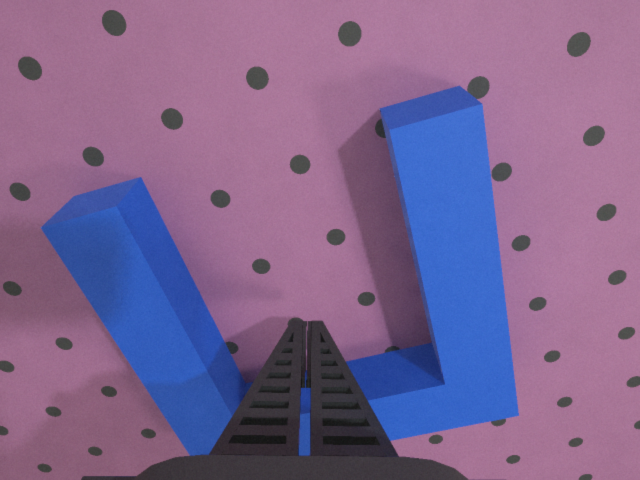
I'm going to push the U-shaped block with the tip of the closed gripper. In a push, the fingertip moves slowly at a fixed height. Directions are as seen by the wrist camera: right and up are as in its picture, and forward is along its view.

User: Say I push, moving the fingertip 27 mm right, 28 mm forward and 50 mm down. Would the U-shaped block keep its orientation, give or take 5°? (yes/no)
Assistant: yes

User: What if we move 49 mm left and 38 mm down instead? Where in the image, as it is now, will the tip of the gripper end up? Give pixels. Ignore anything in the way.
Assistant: [163, 437]

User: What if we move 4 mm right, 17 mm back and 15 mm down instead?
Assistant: [317, 383]
